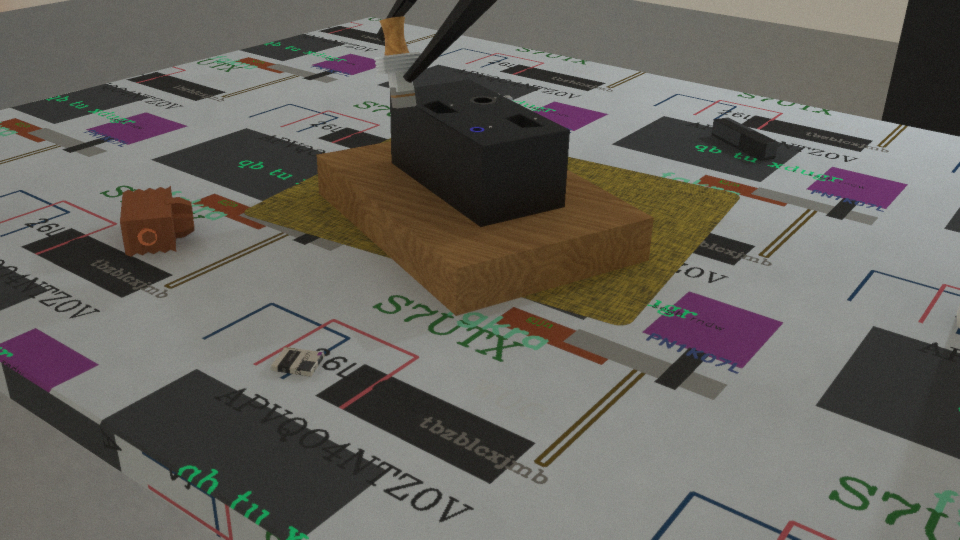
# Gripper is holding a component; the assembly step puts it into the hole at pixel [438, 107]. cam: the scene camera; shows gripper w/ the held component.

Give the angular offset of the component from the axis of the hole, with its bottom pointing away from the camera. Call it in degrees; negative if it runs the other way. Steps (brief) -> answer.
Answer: If it were straight, the component would be seen about 72° from end-on
It's seen about 88° from end-on
Its back end leans 88 - 72 = 16° away from the camera, so its bottom points towards the camera
=> -16
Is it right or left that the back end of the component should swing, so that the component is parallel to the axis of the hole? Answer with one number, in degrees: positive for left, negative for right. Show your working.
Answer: Bottom at [403, 106]
50 mm back along its center line: [394, 35]
If it were straight, that would be at [402, 37]
The difference has a component of 8.8 px left
At about 1.44 px/mm, that's 8.8 / 1.44 = 6.1 mm
Its back end leans asin(6.1 / 50) = 7° that way, so its bottom points right
=> -7
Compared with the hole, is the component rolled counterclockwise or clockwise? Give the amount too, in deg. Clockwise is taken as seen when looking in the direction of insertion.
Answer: Clockwise, 16 deg
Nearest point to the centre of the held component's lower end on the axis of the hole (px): [438, 102]
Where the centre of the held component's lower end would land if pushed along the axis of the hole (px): [403, 111]
